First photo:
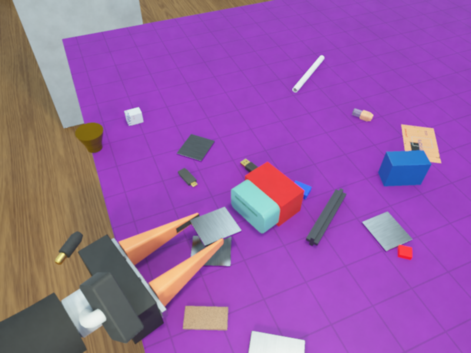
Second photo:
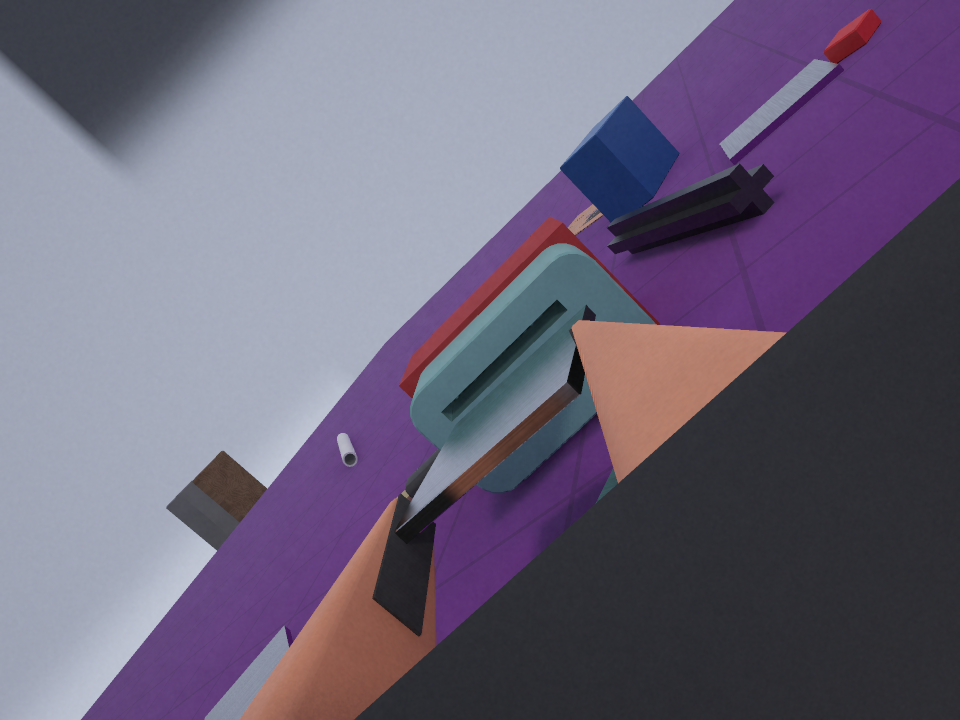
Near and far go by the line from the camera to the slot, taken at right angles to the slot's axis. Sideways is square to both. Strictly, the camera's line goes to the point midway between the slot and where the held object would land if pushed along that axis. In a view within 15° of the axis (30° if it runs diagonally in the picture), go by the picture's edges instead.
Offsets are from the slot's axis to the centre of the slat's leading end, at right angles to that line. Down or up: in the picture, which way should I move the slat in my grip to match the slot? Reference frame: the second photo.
down
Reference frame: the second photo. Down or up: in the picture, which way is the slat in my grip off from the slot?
up
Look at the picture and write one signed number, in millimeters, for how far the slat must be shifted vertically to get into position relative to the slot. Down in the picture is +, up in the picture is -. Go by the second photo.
+4.3 mm
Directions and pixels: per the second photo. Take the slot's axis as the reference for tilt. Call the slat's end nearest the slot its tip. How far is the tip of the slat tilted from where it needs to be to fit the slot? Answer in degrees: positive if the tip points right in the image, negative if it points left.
+11°
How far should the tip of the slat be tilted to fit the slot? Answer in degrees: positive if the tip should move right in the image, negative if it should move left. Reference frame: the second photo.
-11°
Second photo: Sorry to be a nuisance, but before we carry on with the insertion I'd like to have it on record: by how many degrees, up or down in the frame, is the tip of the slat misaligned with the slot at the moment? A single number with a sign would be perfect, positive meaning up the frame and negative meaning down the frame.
+5°
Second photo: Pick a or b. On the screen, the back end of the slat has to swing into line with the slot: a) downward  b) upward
b
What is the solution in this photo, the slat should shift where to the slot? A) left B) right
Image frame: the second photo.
A
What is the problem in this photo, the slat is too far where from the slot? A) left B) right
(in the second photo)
B
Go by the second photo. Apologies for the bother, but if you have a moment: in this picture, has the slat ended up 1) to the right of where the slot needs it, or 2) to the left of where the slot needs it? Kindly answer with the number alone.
1
